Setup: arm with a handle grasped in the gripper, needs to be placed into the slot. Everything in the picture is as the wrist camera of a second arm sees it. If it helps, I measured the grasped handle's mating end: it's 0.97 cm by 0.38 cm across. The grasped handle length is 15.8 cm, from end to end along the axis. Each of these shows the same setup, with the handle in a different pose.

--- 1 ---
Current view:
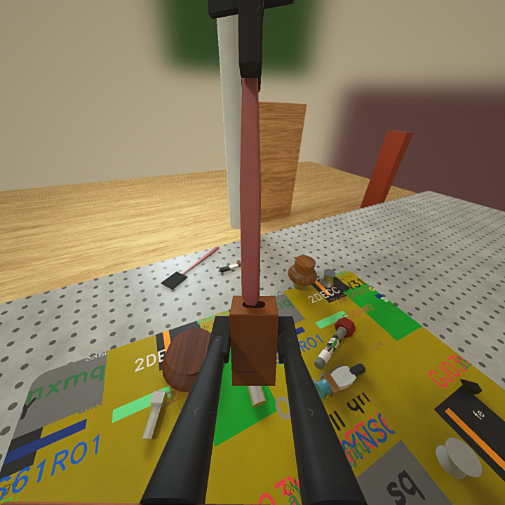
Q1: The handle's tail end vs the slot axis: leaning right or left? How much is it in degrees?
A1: 0°
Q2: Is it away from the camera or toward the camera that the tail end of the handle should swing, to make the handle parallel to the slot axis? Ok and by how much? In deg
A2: 0°
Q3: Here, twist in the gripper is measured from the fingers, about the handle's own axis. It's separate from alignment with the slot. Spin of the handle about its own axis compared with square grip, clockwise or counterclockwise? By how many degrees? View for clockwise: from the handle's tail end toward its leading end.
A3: 13° clockwise
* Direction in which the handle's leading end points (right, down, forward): [0.00, 0.95, 0.32]

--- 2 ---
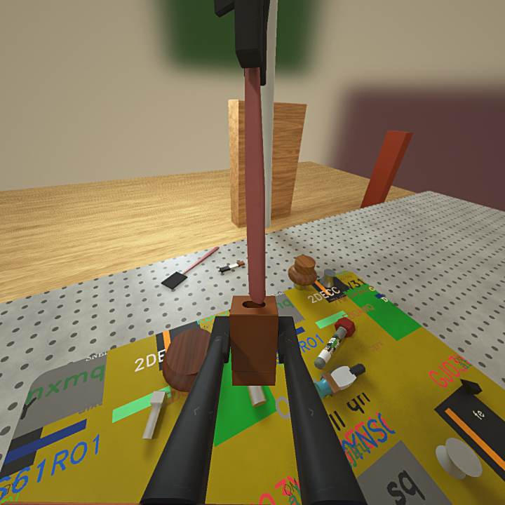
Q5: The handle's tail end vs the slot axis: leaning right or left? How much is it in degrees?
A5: 2° left
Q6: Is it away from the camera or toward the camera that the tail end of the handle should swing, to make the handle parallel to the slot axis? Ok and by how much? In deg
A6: 2° away
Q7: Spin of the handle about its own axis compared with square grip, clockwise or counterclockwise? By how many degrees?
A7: 26° clockwise
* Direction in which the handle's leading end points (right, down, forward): [0.03, 0.94, 0.35]

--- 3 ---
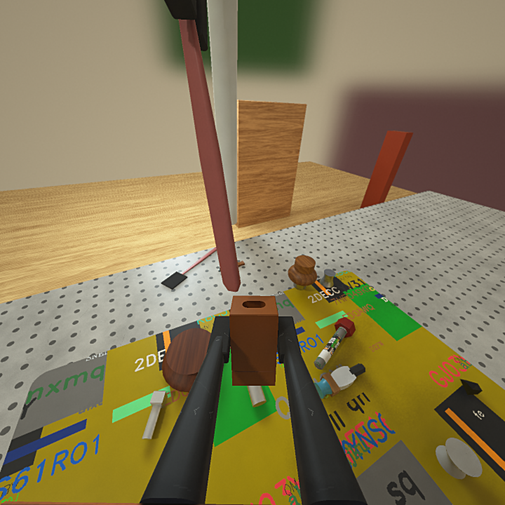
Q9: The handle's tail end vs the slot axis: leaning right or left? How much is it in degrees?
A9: 7° left
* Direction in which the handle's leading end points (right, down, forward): [0.12, 0.94, 0.32]
